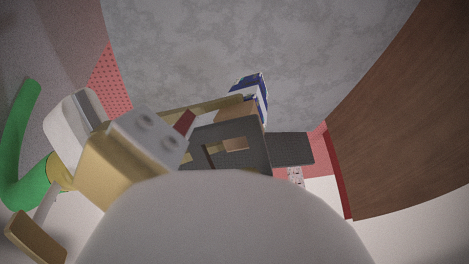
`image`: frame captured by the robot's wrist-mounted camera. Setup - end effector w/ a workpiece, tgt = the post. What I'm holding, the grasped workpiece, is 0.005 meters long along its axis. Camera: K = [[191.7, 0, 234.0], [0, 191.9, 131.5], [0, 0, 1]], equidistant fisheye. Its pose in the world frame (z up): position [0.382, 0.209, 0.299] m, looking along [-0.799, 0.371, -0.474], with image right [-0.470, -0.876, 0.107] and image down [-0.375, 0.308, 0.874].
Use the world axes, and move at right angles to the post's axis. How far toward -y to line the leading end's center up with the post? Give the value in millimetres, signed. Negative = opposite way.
+7

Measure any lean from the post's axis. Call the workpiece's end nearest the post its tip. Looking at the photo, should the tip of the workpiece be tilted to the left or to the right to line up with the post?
To the right.

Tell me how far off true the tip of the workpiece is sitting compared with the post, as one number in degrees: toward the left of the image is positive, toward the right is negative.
3°

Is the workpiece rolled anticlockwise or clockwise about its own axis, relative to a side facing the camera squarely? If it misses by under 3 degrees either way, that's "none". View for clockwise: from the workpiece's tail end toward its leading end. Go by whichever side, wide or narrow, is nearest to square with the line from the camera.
Anticlockwise

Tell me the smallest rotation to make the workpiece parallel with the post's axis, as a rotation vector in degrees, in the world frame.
[-3, 0, 2]

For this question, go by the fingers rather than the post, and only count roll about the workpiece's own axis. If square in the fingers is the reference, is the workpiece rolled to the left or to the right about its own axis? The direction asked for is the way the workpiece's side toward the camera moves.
Right

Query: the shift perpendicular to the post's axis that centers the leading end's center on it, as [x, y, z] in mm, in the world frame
[5.4, -6.6, -3.7]

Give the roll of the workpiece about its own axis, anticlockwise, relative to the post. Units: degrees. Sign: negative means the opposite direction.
-3

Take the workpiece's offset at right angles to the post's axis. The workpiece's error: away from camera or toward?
Away from the camera.

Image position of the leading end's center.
[230, 153]

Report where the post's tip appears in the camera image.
[237, 135]

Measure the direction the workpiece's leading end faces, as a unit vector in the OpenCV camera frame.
[0.11, -0.49, 0.86]

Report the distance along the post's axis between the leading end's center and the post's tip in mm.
5 mm

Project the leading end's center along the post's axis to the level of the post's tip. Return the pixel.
[232, 148]

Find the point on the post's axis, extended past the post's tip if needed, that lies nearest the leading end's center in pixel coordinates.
[236, 140]

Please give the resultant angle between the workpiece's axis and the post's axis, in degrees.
4
